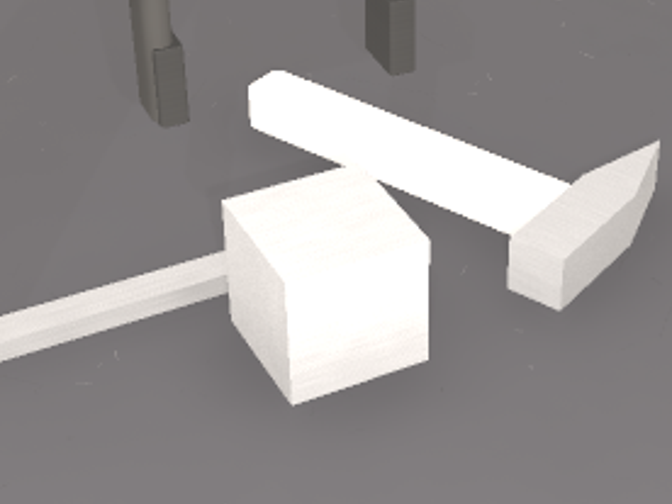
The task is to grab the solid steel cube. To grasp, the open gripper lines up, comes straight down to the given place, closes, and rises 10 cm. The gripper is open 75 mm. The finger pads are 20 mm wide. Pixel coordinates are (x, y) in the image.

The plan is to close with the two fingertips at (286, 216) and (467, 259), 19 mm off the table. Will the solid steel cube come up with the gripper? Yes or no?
No
